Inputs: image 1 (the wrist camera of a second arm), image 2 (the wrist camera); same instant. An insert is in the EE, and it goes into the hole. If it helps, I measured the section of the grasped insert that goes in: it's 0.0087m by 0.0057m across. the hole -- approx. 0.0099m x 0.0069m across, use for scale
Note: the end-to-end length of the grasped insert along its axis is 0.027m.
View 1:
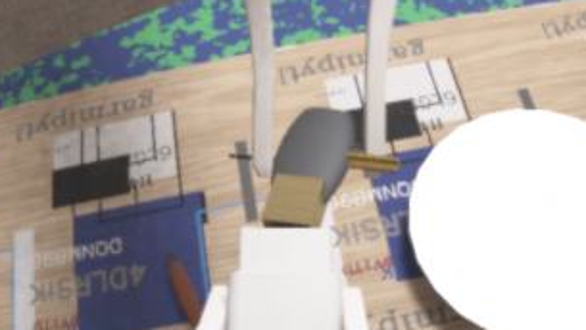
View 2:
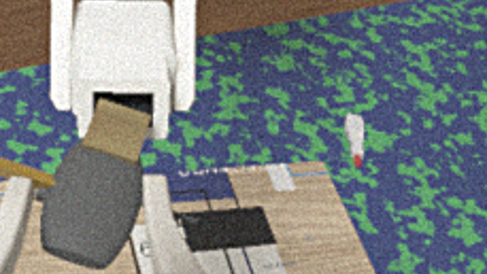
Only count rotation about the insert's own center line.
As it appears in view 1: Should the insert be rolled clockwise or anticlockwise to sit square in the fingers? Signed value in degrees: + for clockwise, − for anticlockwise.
10
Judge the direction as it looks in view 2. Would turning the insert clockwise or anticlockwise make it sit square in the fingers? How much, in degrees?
anticlockwise, 10°
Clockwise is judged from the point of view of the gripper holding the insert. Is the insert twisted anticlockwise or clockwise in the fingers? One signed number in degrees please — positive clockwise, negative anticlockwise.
10
